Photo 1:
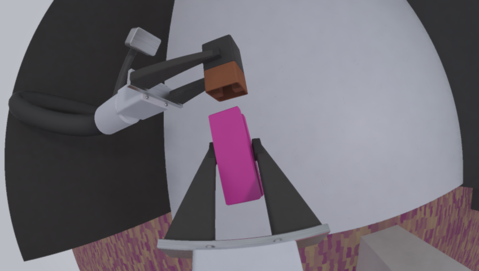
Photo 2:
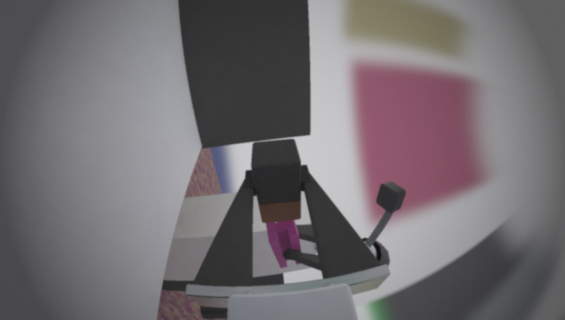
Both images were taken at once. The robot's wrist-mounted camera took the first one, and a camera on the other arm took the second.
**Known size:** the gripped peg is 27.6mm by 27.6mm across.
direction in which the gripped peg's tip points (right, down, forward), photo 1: [-0.22, -0.93, 0.28]
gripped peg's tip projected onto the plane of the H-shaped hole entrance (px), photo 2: [279, 210]
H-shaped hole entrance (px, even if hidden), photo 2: [280, 206]
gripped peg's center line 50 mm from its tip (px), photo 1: [239, 168]
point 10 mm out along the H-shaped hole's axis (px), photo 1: [229, 102]

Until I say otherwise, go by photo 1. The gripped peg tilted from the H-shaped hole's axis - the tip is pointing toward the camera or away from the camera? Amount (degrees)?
away, 7 degrees

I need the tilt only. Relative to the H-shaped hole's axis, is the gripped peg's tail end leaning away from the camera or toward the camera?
toward
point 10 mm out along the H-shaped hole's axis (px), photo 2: [280, 214]
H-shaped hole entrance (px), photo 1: [227, 92]
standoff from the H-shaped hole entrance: 21.6 mm

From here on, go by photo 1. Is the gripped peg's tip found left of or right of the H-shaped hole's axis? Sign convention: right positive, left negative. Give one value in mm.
-3.2

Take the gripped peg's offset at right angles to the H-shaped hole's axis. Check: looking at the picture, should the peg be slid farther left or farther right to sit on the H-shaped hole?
Farther right
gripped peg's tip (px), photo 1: [227, 115]

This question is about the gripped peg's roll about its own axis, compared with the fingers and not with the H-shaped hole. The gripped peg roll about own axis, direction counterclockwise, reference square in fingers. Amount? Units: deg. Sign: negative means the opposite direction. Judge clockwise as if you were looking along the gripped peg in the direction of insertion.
15
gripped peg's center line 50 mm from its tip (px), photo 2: [287, 247]

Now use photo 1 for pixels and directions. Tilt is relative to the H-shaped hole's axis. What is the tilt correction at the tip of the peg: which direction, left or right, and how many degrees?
Right, 4°

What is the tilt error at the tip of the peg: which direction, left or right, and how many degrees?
Left, 4°

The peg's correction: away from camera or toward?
Toward the camera.

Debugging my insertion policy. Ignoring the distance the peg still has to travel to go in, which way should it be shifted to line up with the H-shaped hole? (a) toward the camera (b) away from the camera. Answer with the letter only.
a

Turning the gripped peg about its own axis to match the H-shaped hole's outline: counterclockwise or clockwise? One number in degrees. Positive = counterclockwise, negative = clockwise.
5

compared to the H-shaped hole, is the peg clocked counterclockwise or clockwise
clockwise
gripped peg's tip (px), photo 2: [280, 225]
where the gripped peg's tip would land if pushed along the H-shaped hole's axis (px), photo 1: [224, 94]
